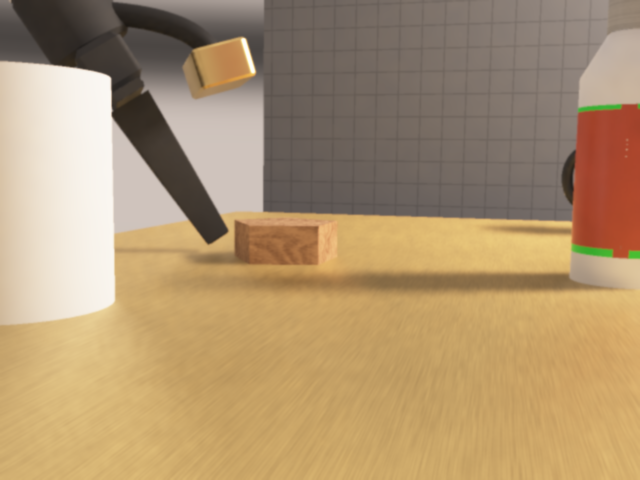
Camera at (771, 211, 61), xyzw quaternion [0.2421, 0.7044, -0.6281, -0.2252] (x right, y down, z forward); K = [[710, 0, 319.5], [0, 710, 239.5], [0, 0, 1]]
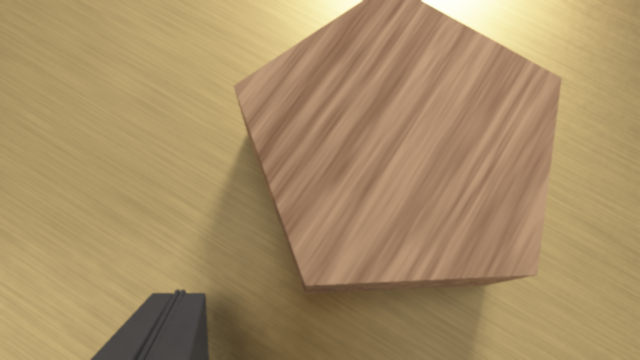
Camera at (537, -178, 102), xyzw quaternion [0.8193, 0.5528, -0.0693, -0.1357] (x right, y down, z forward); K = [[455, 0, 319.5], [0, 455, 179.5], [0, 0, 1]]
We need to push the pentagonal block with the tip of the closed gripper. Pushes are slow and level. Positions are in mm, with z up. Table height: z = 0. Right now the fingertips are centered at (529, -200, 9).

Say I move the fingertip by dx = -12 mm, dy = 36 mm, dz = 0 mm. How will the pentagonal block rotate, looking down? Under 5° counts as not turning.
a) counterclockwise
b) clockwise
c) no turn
c

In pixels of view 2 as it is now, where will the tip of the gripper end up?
(329, 205)

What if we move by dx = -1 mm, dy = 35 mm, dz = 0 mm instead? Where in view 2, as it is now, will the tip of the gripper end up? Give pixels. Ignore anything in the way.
(344, 255)

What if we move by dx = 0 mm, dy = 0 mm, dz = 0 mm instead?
(182, 328)
